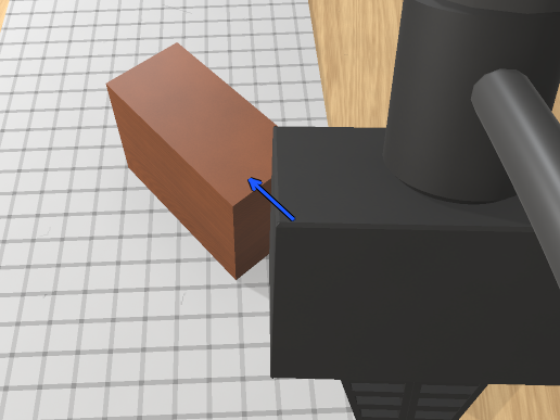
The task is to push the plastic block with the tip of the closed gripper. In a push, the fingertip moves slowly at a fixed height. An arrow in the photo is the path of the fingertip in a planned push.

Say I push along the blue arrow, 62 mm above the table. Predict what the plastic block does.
It slides along with almost no turn.
